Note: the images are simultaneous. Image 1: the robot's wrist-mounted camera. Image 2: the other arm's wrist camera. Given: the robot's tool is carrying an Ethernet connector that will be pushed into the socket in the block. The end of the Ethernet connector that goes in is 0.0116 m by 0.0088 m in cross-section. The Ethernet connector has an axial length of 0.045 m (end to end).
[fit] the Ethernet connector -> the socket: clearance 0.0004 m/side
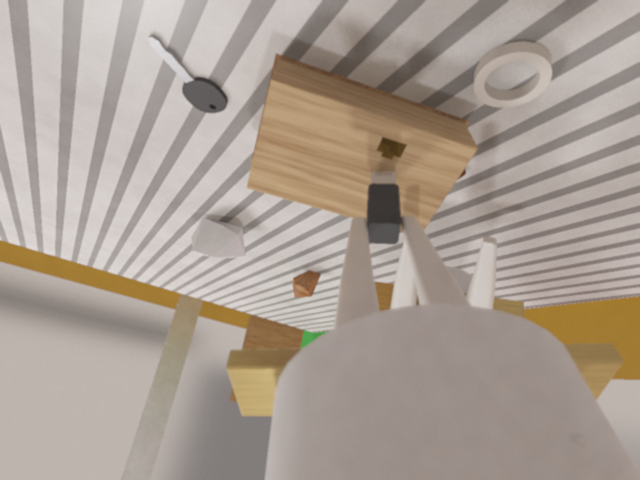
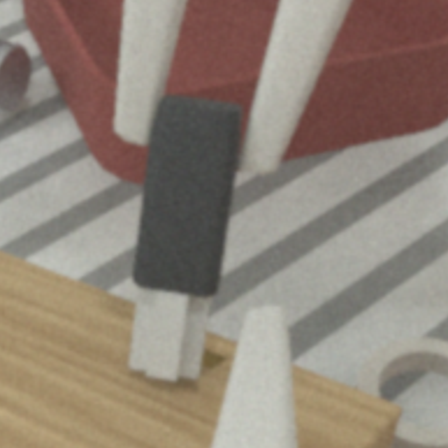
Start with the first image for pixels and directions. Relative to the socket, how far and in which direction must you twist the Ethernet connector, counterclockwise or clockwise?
Twist it 21° clockwise.
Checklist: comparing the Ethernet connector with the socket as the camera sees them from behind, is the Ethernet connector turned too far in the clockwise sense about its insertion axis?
No
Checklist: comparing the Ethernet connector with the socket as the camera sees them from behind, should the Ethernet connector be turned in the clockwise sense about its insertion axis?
Yes
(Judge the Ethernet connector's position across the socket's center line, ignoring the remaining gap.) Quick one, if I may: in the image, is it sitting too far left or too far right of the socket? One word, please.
left
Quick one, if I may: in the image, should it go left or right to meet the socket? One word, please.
right
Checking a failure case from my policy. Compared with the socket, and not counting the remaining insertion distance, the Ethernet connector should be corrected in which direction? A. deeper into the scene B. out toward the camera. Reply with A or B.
B
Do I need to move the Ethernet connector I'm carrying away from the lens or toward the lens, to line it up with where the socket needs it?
I need to move it toward the lens.
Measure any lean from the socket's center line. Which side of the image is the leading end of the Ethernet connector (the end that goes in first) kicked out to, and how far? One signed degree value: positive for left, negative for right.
-4°
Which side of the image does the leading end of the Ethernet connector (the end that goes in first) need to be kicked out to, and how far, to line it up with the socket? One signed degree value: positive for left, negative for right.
4°
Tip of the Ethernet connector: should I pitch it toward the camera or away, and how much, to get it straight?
Toward, 3°
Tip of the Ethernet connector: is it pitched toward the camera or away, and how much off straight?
Away, 3°
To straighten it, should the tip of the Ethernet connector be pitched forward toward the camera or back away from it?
The tip should be pitched forward toward the camera.
